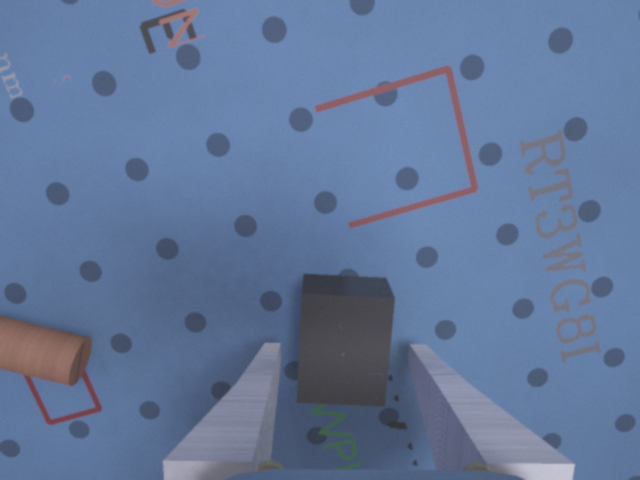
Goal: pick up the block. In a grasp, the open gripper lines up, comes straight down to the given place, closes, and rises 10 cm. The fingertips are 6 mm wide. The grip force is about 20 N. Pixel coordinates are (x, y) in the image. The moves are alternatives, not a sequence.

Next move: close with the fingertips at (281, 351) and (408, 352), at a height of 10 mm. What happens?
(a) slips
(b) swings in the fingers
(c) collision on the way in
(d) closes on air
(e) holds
e

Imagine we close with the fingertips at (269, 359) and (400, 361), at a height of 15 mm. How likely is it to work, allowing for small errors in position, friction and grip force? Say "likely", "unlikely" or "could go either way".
likely

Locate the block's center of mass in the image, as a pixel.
(342, 338)

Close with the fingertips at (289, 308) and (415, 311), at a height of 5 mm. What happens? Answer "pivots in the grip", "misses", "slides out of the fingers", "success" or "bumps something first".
success

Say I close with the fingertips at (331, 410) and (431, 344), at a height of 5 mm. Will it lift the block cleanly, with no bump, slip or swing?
No

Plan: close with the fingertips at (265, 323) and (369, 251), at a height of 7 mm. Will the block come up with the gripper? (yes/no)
no

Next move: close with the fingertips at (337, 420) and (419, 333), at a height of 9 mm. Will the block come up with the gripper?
No

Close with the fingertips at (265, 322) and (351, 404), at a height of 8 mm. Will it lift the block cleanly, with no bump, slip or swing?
No.

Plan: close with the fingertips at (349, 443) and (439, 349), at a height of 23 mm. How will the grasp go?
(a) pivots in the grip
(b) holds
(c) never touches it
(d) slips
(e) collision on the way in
c

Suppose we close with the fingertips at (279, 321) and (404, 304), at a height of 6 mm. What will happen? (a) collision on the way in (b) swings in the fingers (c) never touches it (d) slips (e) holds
e

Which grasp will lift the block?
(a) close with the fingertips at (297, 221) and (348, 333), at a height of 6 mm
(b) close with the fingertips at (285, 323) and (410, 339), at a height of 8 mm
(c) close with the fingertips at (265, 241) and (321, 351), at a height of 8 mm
(b)

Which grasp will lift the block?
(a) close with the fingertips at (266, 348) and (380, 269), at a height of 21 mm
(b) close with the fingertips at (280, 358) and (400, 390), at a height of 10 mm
(b)
